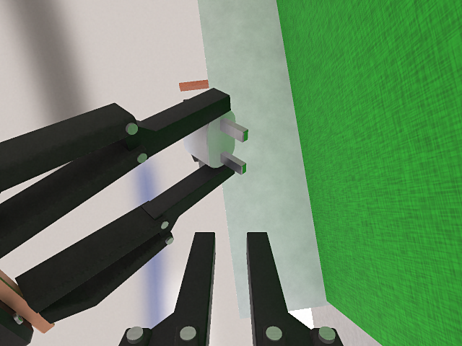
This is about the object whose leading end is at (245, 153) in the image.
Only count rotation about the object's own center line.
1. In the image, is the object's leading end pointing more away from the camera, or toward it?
Toward
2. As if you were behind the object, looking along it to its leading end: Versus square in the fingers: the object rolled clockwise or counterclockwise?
Counterclockwise
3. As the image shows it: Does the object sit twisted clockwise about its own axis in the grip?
Yes
